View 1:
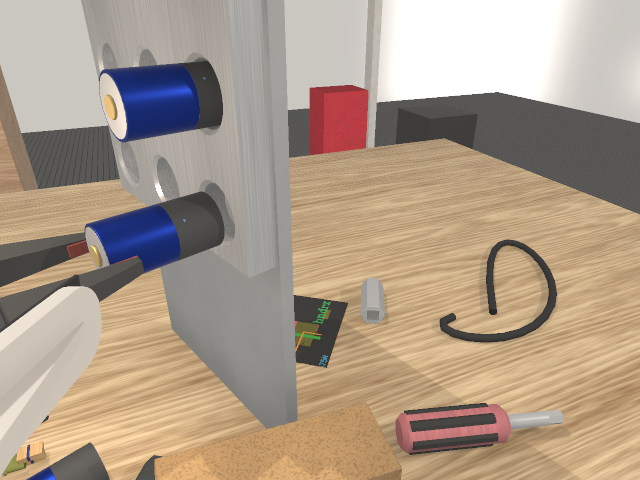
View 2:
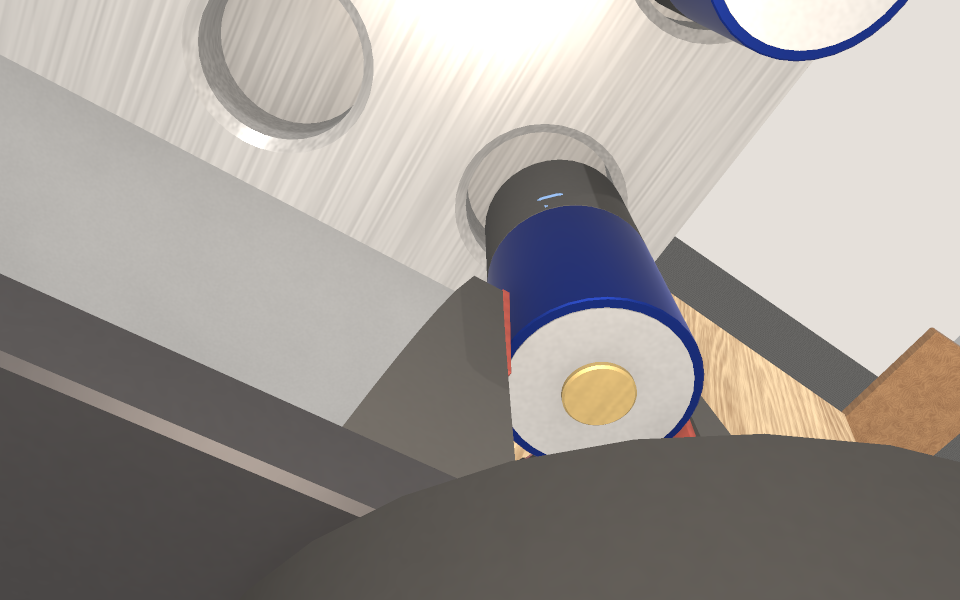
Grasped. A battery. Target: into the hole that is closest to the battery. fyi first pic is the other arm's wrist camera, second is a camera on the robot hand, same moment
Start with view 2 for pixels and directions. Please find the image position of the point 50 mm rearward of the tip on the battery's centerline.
(598, 391)
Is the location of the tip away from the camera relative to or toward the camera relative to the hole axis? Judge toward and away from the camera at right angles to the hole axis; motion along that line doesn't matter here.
away
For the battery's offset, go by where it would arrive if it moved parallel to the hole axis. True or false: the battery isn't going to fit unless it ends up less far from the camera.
True
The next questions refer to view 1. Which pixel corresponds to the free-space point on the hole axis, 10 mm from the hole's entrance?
(196, 219)
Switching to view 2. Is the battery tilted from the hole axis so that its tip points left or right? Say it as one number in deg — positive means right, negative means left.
-1
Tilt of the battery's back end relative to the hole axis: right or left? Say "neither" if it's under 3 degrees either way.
neither
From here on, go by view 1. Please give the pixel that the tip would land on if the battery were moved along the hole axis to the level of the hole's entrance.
(218, 215)
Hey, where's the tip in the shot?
(209, 218)
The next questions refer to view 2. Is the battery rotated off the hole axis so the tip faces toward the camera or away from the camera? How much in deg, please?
toward, 1 degree
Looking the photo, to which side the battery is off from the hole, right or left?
Right
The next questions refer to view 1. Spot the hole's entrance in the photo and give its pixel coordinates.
(215, 213)
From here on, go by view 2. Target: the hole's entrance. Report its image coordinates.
(541, 210)
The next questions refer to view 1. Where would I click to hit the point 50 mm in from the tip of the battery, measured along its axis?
(97, 255)
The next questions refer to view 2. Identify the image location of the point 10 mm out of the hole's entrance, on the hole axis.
(544, 230)
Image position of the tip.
(555, 227)
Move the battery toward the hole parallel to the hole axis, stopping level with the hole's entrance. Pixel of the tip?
(553, 216)
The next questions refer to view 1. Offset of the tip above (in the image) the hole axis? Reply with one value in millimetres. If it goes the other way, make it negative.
-1
